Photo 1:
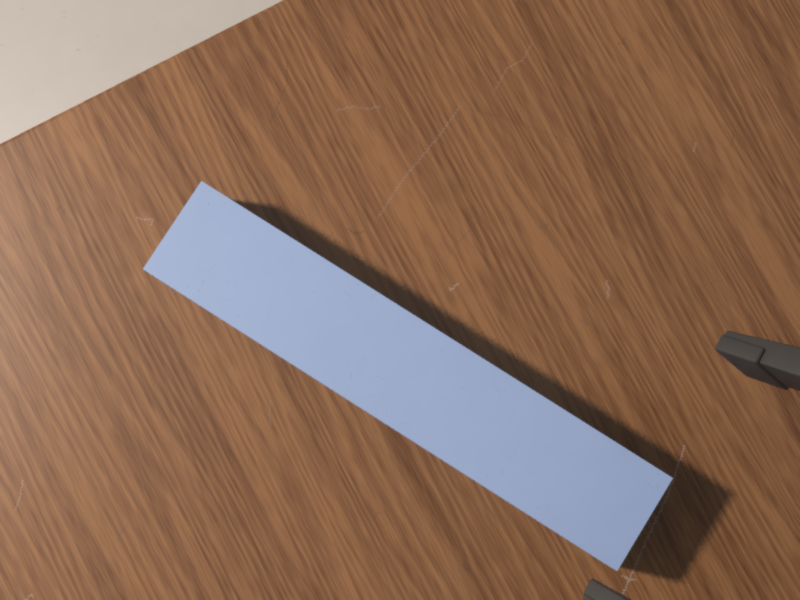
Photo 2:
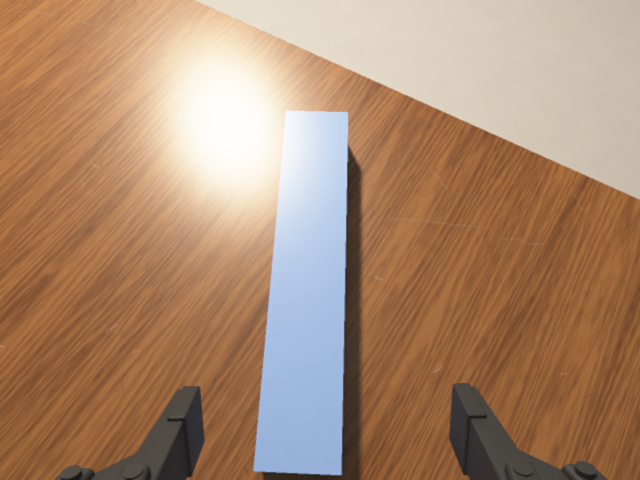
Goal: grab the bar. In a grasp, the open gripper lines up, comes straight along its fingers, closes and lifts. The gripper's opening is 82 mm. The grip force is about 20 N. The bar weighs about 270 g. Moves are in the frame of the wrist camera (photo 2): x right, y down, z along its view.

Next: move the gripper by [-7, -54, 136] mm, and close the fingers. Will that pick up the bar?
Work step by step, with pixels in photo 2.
Open fingertips: [245, 245] and [378, 244]
Their height above the table: 20 mm
Way in: clear.
The fingers overlap it by 23 mm from their tips.
Width at the pads: 42 mm
Once gripped, the pads press on it head-on.
Weight: about 270 g
Center of mass: [309, 270]
The pads can hold that.
Answer: Yes
